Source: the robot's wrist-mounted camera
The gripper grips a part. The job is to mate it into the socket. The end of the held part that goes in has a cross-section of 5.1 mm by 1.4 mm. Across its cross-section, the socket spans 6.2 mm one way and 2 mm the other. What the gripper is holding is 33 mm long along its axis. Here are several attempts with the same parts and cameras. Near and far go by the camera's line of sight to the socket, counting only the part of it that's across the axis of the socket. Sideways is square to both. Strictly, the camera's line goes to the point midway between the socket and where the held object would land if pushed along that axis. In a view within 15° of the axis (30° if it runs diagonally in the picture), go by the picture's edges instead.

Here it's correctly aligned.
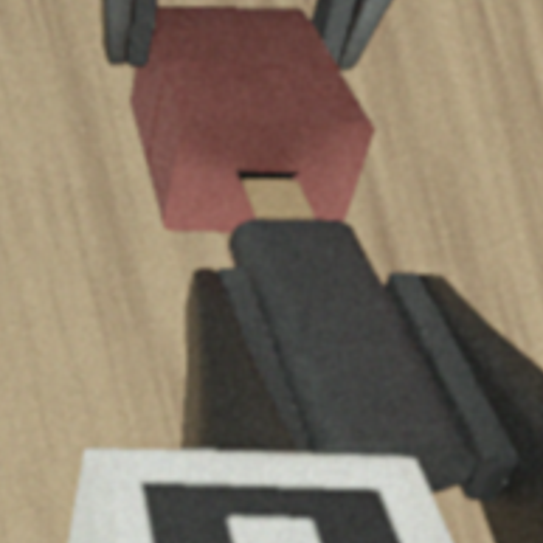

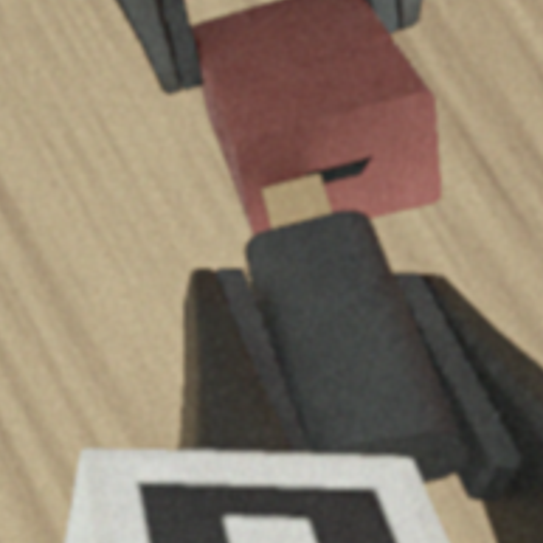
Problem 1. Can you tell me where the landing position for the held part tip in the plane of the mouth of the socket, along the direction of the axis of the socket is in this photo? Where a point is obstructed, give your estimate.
[290, 183]

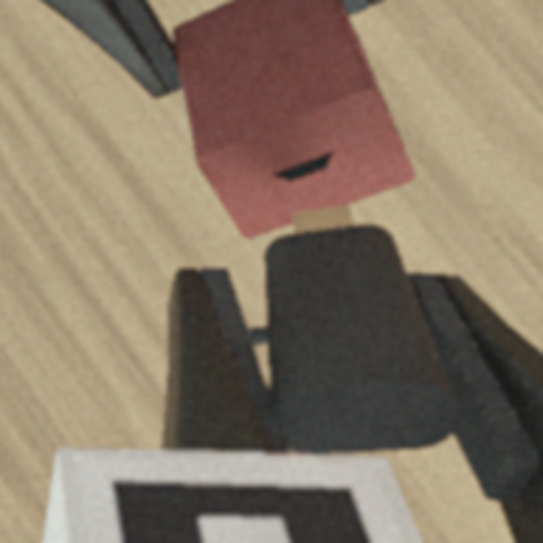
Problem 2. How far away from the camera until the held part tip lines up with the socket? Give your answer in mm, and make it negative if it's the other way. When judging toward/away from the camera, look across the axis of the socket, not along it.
-2
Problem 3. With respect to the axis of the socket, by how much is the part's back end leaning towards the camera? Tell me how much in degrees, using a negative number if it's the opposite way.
21
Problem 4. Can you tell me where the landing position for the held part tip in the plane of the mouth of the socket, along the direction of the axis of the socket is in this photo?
[310, 179]

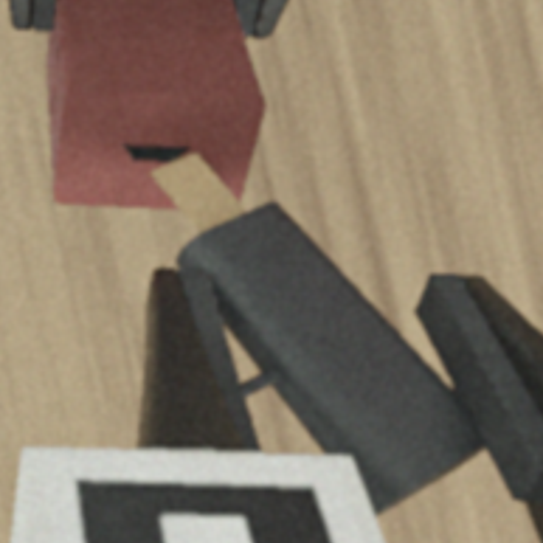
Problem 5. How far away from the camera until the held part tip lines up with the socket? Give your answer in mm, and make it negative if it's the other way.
-1
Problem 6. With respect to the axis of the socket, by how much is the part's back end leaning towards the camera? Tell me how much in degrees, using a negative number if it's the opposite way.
-24
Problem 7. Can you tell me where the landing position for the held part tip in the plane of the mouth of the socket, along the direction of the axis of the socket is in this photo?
[169, 158]

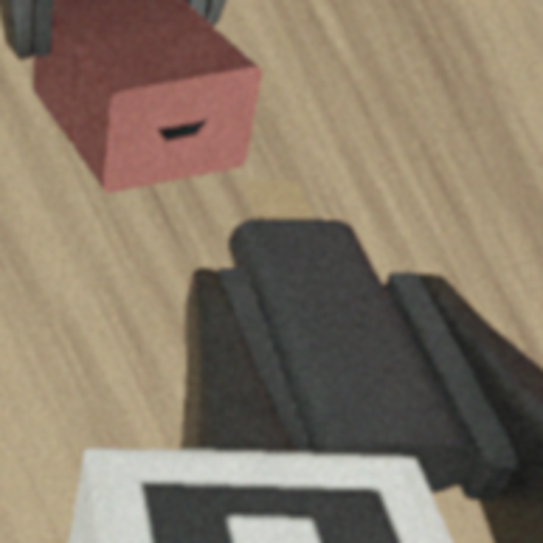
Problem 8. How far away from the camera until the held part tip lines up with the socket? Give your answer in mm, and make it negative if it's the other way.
4
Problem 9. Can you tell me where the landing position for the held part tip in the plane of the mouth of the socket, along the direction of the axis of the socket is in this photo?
[183, 97]

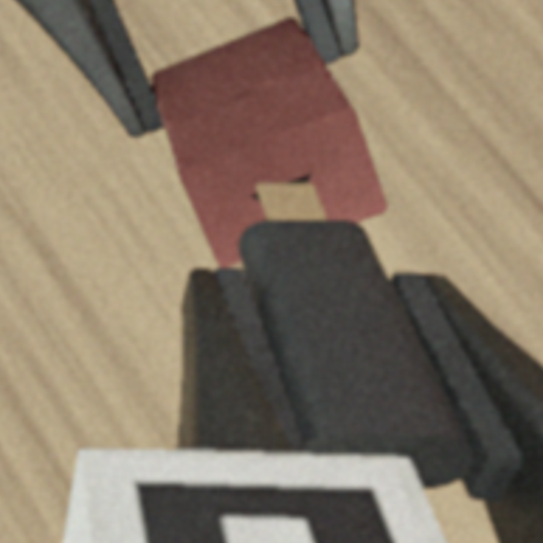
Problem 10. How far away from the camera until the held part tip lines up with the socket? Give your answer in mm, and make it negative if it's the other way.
4
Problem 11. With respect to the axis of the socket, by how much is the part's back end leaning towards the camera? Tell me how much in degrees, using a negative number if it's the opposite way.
-3
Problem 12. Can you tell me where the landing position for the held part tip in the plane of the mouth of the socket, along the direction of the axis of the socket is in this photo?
[270, 162]

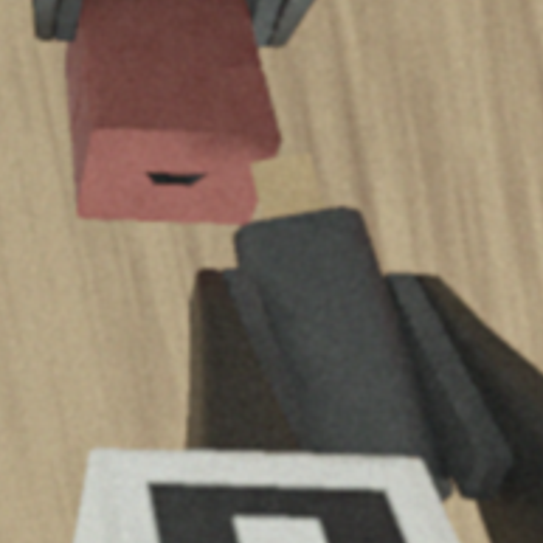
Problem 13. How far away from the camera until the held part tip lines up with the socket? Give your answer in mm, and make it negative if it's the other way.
1
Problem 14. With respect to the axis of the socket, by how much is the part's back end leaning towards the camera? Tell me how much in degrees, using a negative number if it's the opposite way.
0
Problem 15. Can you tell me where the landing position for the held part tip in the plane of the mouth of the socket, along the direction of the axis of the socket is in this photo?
[277, 150]

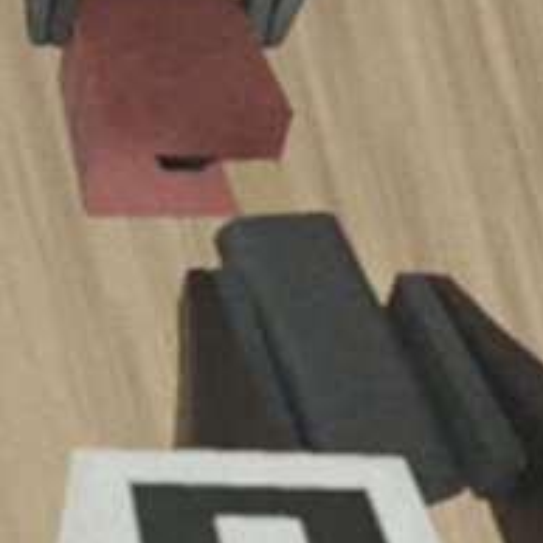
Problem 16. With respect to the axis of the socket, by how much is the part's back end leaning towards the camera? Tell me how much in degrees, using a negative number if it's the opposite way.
-9
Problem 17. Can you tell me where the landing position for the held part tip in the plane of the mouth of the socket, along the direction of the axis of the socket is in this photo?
[245, 162]
